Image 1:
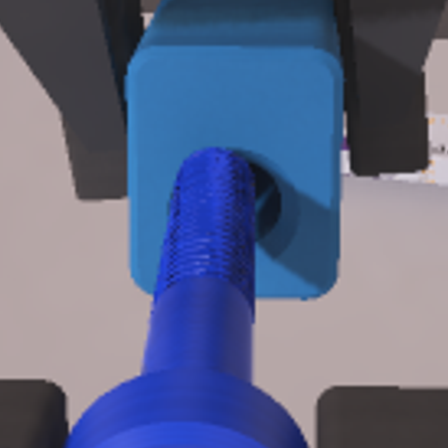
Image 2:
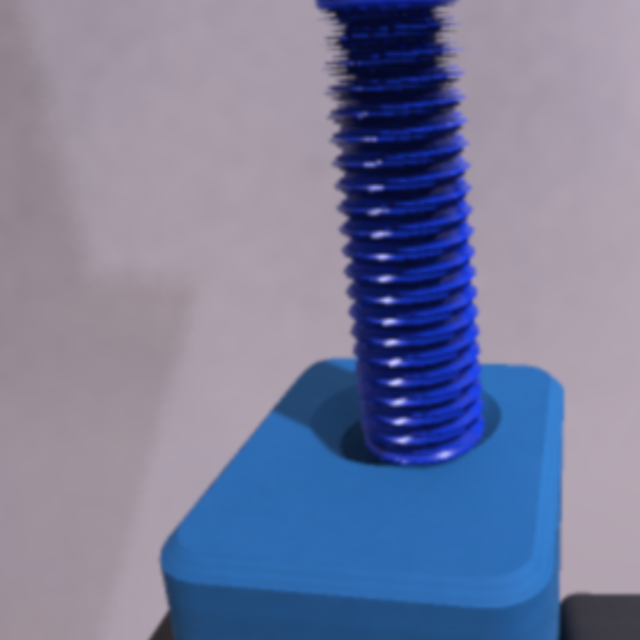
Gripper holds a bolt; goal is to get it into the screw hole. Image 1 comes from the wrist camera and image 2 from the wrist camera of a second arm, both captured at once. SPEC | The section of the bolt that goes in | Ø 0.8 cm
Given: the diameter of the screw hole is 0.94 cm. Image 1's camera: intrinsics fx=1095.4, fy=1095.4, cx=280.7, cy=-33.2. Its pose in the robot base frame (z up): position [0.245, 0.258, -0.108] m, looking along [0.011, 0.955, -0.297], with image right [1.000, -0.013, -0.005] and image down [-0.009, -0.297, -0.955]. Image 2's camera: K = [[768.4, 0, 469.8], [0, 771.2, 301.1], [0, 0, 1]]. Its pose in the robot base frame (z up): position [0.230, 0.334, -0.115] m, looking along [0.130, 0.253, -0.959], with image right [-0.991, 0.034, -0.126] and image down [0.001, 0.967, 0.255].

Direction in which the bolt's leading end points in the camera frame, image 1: [-0.02, -0.21, 0.98]
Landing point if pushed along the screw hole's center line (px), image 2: (424, 438)
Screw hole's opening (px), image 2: (406, 415)
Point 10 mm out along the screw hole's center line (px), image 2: (398, 277)
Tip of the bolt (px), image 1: (215, 183)
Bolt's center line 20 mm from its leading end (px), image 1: (205, 282)
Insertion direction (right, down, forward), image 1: [0.01, -0.21, 0.98]
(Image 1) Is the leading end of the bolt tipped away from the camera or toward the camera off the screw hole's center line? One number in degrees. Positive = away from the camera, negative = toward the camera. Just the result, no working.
0.6
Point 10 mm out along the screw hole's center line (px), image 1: (228, 258)
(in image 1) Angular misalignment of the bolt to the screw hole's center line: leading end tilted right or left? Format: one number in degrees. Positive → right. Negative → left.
-1.8
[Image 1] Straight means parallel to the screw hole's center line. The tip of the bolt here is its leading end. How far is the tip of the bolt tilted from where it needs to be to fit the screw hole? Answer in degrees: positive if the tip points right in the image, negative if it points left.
-1.8°
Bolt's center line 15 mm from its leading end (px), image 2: (405, 208)
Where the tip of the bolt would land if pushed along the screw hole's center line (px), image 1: (215, 182)
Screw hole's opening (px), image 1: (234, 210)
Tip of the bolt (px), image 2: (424, 435)
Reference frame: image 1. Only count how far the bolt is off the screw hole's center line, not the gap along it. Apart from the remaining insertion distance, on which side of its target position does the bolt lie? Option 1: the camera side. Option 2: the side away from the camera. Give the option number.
1
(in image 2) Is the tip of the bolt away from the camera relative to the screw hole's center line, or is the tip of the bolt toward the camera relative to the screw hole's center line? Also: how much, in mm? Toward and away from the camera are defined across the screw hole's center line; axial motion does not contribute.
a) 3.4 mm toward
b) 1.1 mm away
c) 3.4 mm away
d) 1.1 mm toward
a
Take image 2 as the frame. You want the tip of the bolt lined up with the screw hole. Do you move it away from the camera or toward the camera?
Away
